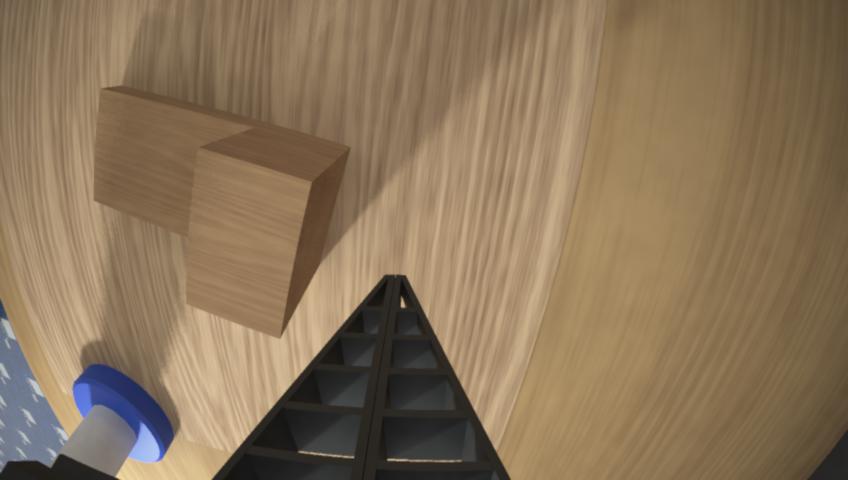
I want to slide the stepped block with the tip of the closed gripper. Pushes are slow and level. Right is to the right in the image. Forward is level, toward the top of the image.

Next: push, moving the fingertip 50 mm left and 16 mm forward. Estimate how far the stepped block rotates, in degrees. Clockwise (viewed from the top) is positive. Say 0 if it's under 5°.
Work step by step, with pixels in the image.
The push goes from [395, 283] to [246, 236].
In the image, it goes mostly left.
The center of mass is at [225, 194]. Projected to the push's height, it's at [192, 216].
The push's line passes through the center of mass.
Pushing left, through the center of mass, slides it with almost no turn.
Answer: 0

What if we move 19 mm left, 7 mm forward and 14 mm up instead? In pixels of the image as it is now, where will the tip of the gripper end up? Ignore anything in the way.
[325, 283]

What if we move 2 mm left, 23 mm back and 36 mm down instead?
[398, 289]

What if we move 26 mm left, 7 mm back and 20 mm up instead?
[304, 334]

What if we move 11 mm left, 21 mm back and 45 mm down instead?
[379, 275]
